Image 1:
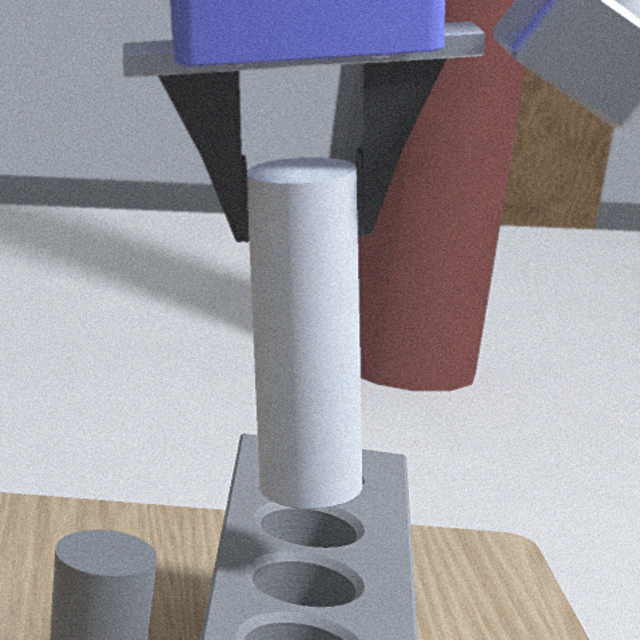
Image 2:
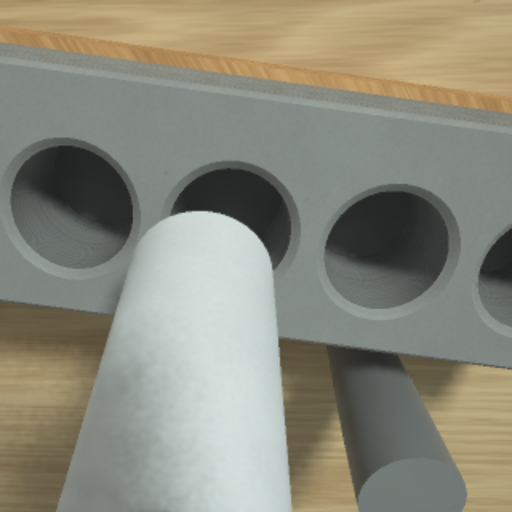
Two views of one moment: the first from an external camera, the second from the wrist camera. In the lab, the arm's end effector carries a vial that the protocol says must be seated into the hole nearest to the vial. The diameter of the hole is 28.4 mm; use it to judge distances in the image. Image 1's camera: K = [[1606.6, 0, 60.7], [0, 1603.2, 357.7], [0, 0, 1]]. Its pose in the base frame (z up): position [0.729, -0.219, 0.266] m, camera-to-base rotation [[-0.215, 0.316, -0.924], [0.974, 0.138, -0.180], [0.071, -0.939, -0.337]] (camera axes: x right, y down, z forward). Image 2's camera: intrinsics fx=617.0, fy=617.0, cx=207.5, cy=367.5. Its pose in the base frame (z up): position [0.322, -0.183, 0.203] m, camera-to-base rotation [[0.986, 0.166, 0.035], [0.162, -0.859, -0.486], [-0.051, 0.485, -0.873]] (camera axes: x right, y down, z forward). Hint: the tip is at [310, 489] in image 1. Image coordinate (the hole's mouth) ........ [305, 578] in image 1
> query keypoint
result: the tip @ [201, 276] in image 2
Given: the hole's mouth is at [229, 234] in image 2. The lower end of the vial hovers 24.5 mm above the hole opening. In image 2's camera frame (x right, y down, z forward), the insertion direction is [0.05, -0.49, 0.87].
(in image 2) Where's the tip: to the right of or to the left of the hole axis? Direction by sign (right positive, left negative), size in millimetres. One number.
-4.7
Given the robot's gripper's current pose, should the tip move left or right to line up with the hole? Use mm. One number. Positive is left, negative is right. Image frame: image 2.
-4.7
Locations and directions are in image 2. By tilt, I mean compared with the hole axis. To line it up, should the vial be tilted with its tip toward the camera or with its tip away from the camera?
Tilt it 9° with its tip away from the camera.
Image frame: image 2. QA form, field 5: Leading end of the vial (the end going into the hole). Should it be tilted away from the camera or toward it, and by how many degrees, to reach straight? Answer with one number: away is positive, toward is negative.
9°
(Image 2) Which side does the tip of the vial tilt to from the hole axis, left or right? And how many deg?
1° left
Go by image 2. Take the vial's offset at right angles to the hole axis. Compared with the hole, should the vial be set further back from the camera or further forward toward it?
Further forward
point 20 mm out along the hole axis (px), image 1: [314, 512]
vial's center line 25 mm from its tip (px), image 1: [308, 404]
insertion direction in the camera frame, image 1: [-0.07, 0.94, 0.34]
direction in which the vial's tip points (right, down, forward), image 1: [0.08, 0.94, 0.34]
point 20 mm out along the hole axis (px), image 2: [227, 263]
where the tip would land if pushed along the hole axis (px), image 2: [207, 238]
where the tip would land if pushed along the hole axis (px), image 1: [299, 569]
